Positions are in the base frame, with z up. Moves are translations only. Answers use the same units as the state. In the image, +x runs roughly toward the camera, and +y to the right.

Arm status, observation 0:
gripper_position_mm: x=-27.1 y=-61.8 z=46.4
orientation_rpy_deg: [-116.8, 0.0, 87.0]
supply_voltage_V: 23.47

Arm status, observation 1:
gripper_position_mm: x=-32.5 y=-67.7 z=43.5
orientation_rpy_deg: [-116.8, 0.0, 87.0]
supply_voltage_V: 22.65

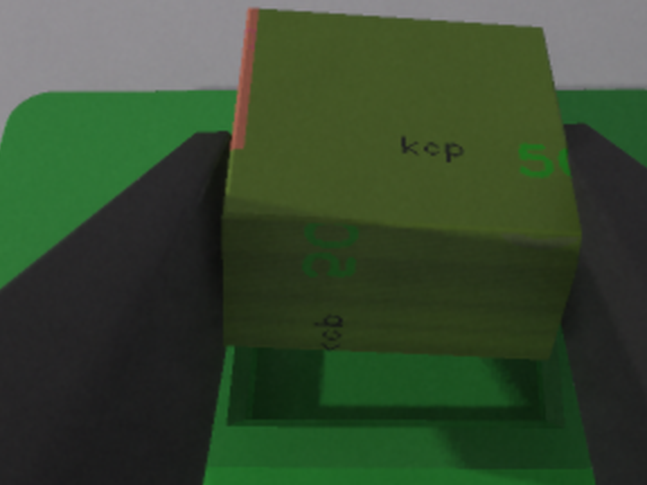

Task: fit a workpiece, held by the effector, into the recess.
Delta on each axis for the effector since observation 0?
x=-5.4 y=-5.9 z=-2.9
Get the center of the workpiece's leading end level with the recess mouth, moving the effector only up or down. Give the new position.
x=-32.5 y=-67.7 z=31.5
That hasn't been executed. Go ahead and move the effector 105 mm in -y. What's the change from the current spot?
x=0.0 y=-105.0 z=0.0
